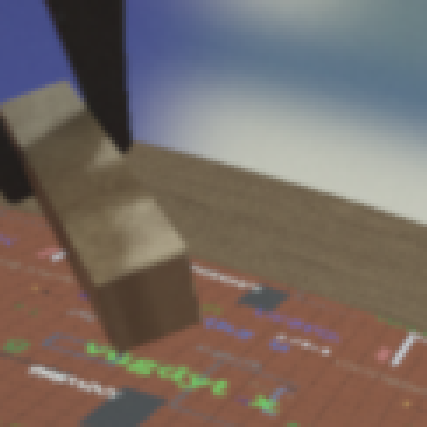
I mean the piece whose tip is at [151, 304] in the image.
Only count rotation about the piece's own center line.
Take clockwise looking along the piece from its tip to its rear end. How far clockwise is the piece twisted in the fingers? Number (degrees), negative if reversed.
5
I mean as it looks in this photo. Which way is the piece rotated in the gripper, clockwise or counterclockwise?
Clockwise
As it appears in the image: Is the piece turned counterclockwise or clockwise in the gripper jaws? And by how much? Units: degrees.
Clockwise, 5°
